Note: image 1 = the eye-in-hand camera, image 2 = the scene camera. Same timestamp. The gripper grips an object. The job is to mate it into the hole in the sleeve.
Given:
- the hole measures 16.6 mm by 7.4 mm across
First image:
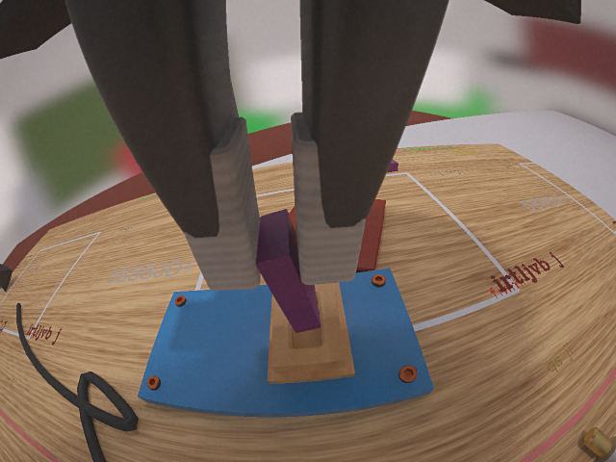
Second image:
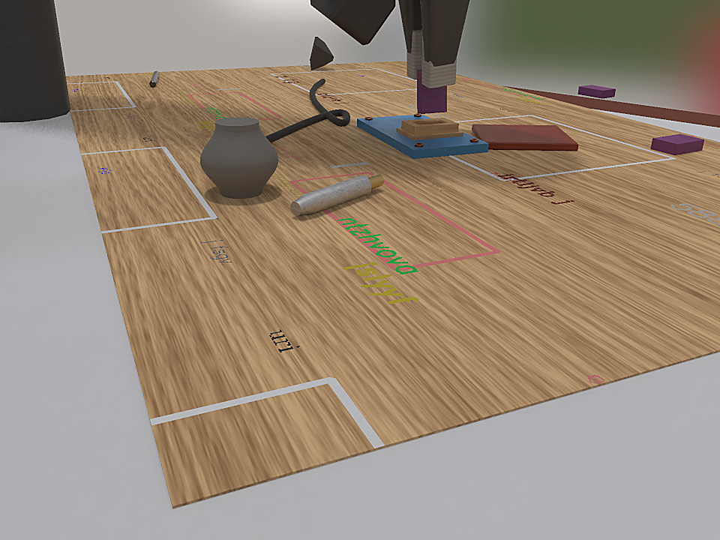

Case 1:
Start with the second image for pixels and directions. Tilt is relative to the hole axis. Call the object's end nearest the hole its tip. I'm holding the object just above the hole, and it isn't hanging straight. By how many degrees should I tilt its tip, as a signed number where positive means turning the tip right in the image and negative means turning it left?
-4°

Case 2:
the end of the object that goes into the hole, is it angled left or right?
right

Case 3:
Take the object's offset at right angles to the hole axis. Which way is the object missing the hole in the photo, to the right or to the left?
It's missing it to the right.

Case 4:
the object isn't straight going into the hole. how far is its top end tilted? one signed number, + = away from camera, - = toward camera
+7°

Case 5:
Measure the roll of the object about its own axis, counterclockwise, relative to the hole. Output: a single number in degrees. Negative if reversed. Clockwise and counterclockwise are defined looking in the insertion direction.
3

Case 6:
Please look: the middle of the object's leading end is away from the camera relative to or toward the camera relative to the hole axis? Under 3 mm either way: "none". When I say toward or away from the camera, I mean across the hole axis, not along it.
none

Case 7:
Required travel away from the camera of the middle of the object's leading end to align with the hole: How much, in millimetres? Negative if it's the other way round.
0.4

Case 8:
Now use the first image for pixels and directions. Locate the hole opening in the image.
(305, 318)

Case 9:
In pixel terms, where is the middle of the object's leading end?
(305, 304)

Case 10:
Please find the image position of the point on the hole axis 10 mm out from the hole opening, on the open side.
(299, 294)

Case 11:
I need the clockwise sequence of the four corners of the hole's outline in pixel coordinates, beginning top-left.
(291, 295), (317, 292), (322, 344), (291, 347)

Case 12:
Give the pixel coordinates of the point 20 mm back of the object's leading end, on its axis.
(277, 243)

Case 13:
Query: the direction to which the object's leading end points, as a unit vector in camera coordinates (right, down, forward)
[0.26, 0.78, 0.57]

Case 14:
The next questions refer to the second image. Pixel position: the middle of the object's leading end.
(432, 112)

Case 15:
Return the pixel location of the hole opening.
(430, 122)

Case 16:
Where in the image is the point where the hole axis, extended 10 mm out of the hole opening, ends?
(431, 103)

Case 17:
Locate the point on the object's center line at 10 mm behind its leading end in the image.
(431, 93)

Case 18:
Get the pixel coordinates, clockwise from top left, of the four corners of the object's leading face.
(416, 113), (441, 111), (447, 112), (422, 114)

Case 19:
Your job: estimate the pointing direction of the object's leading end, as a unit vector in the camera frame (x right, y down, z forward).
[0.04, 0.95, 0.30]

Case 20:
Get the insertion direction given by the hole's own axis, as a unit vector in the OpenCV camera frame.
[-0.01, 0.91, 0.41]

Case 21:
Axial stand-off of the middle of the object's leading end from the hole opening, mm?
5.2 mm

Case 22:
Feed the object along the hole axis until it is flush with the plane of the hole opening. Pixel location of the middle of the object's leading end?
(431, 122)

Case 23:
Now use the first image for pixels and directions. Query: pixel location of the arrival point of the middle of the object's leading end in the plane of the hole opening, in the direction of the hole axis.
(308, 316)

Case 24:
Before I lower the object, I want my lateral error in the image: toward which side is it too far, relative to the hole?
The right.

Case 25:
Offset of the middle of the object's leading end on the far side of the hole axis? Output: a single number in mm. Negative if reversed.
0.4
